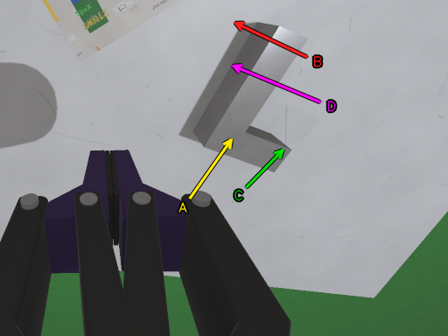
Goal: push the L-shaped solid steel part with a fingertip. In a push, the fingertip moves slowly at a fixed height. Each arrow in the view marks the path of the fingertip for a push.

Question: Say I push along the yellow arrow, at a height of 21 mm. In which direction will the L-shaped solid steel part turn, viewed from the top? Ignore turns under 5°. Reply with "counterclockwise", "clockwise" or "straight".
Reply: straight

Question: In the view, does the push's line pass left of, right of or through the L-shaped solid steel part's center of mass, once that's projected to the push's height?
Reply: Through it

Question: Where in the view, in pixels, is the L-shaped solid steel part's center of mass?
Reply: [245, 108]

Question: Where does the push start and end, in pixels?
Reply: From [190, 197] to [231, 140]
